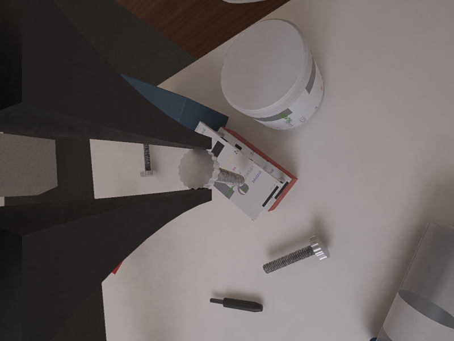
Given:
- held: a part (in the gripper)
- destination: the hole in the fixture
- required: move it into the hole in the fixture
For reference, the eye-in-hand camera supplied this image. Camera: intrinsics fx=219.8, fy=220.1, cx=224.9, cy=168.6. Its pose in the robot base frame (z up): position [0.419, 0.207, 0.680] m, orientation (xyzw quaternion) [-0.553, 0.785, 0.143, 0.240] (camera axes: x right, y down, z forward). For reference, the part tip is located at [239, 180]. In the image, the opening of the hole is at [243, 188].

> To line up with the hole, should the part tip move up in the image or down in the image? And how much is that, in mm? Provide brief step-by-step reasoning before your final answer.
Tip at [239, 180], hole at [243, 188]
Gap along the axis ≈ 9.5 mm
Pushed straight in, it lands at [244, 179]
Its miss has a component of 8.6 px up in the image
Scale that way ≈ 1.41 px/mm
Offset = 8.6 / 1.41 = 6.1 mm
Answer: 6.1 mm down
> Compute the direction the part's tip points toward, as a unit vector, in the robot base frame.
[-0.06, 0.15, -0.99]
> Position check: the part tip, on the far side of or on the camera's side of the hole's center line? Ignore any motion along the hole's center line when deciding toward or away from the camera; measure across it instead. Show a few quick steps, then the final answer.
Tip at [239, 180], hole at [243, 188]
Gap along the axis ≈ 9.5 mm
Pushed straight in, it lands at [244, 179]
Its miss has a component of 3.9 px towards the camera
Scale that way ≈ 1.3 px/mm
Offset = 3.9 / 1.3 = 3.0 mm
Answer: camera's side
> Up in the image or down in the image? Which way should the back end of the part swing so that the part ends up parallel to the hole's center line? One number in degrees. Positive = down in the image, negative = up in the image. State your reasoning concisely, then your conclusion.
Tip at [239, 180]
50 mm back along its center line: [201, 169]
If it were straight, that would be at [198, 189]
The difference has a component of 18.4 px up in the image
At about 2.13 px/mm, that's 18.4 / 2.13 = 8.6 mm
Its back end leans asin(8.6 / 50) = 10° that way, so its tip points down in the image
Answer: 10
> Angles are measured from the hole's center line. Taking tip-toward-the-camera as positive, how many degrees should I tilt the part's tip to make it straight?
4 degrees
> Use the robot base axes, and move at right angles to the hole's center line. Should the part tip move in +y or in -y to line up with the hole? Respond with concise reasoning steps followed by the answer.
Move down in the image ≈ 6.1 mm, along [-0.99, 0.08, -0.10]
Move away from the camera ≈ 3.0 mm, along [0.08, 0.99, 0.08]
y: 6.1 × 0.08 + 3.0 × 0.99 = 3.5 mm
Answer: +y
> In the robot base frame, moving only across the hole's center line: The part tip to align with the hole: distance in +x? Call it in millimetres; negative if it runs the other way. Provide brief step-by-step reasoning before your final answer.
Move down in the image ≈ 6.1 mm, along [-0.99, 0.08, -0.10]
Move away from the camera ≈ 3.0 mm, along [0.08, 0.99, 0.08]
x: 6.1 × -0.99 + 3.0 × 0.08 = -5.8 mm
Answer: -5.8
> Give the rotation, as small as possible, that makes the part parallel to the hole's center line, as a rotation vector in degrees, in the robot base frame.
[-5, -10, -1]
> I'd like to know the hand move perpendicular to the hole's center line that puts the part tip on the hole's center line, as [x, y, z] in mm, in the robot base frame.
[-5.8, 3.5, -0.4]
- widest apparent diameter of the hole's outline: 12 px
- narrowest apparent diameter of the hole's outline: 11 px
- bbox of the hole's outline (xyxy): [237, 182, 248, 194]
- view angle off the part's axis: 22°
